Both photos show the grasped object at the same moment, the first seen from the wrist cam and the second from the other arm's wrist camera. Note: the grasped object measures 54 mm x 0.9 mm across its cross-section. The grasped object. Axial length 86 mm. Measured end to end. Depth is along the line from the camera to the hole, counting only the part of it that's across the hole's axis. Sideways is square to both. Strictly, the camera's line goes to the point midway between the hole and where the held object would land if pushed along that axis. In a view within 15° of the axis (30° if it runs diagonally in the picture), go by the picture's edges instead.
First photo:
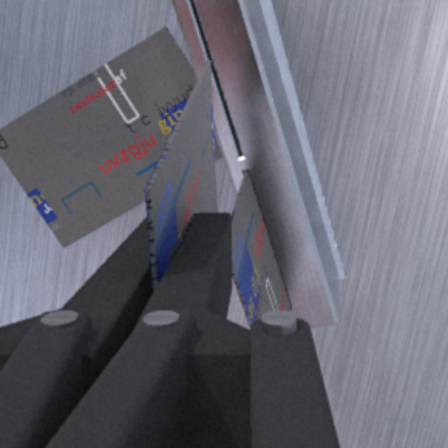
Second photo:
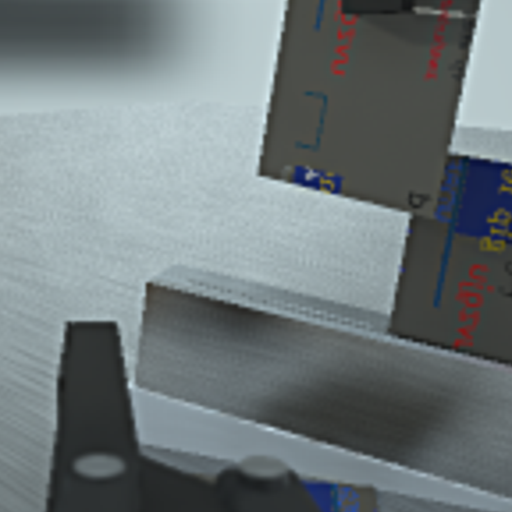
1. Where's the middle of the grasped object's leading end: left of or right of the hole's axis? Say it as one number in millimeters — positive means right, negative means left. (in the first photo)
9.1
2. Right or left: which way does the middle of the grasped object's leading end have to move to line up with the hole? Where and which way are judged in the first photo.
Left
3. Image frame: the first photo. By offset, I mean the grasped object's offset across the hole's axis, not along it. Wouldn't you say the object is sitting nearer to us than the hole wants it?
No
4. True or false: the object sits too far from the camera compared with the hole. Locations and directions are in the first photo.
True
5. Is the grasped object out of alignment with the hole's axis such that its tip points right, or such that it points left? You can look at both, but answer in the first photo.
Left
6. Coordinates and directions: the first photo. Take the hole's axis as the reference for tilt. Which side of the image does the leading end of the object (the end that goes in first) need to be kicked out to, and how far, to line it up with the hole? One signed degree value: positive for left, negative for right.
-2°
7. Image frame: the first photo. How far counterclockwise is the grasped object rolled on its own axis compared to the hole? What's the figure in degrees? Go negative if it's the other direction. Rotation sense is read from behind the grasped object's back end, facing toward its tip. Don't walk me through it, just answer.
-15
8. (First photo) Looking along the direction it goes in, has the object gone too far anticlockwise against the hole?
No
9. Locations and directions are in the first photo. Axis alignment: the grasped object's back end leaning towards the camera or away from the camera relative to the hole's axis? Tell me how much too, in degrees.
Towards, 2°
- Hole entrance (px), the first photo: (216, 80)
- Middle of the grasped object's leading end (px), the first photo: (213, 155)
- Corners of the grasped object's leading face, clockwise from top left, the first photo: (207, 65), (211, 65), (218, 239), (215, 239)
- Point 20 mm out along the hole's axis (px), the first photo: (206, 98)
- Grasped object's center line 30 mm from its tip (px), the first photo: (200, 200)
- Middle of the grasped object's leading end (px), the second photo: (340, 196)
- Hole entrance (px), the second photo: (276, 302)
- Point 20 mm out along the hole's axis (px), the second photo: (286, 236)
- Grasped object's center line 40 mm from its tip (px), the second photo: (368, 51)
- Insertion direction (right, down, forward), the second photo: [-0.11, 0.96, 0.25]
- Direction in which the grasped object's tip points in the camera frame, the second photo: [-0.14, 0.97, 0.20]
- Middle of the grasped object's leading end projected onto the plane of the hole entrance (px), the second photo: (320, 312)
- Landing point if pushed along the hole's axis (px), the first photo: (230, 117)
